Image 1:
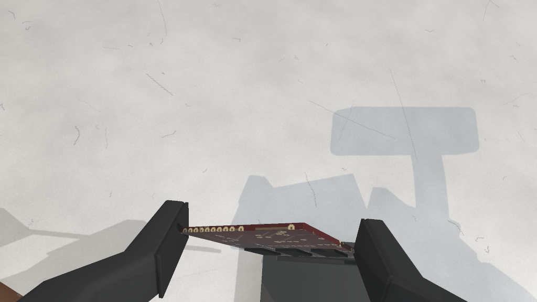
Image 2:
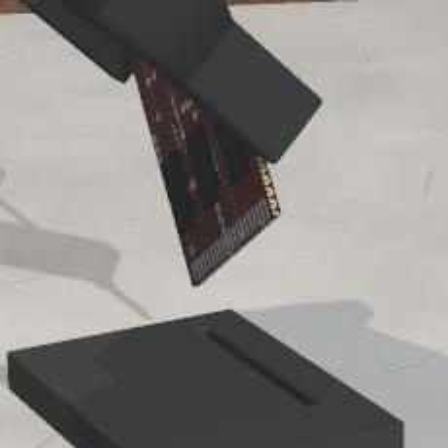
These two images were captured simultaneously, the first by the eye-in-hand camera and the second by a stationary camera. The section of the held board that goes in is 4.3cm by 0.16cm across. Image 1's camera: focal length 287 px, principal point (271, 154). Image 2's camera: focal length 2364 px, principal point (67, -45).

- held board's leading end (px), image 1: (313, 254)
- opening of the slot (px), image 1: (321, 260)
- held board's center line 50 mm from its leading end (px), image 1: (246, 232)
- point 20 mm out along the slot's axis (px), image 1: (332, 256)
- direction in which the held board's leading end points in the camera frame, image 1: [0.51, 0.40, 0.77]
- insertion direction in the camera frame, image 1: [-0.07, 0.41, 0.91]
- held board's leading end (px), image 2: (235, 252)
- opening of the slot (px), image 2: (256, 364)
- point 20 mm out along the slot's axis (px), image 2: (253, 260)
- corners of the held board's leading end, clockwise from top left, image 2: (193, 287), (273, 216), (281, 214), (200, 285)
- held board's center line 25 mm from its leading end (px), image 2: (199, 127)
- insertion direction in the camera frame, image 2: [0.04, 0.98, 0.20]
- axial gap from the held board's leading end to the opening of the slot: 19 mm
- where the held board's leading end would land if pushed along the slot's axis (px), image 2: (238, 350)
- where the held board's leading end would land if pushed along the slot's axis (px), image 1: (305, 258)
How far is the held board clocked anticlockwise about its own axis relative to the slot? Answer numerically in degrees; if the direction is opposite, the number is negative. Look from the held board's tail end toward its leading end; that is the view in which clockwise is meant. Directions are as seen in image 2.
-1
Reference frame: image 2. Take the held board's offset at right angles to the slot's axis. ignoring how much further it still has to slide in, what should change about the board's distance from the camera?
make it closer
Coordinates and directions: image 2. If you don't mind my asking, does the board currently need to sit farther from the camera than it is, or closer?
closer
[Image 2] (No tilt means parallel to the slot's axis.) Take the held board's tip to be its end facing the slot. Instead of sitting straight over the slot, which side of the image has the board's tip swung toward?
Right
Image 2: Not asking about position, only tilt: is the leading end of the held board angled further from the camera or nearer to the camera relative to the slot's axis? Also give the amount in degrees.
nearer, 32 deg
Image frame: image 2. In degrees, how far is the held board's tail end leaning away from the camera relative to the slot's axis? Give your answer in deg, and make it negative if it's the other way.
32
